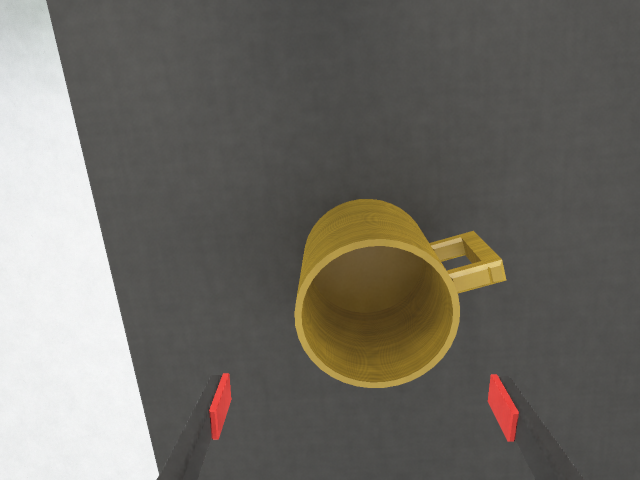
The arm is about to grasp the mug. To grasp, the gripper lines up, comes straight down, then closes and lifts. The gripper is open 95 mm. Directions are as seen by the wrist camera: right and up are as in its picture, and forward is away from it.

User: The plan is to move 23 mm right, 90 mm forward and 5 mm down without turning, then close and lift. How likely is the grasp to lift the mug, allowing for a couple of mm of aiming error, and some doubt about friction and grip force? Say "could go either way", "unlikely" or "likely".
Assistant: could go either way

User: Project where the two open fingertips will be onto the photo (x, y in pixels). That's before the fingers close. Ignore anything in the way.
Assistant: (301, 346) and (473, 346)

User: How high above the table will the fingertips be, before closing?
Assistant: 66 mm

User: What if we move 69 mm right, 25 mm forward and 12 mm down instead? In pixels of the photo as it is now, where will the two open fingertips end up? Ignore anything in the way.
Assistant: (404, 396) and (631, 398)

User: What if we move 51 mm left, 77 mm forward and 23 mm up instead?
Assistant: (162, 298) and (340, 298)

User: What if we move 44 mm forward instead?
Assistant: (248, 357) and (454, 357)

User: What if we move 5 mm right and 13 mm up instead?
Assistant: (244, 349) and (502, 350)

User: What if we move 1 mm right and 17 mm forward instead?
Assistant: (241, 373) and (476, 375)

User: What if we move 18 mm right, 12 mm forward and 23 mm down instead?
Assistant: (282, 435) and (524, 437)

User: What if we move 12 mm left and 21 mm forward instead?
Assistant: (211, 371) and (442, 372)
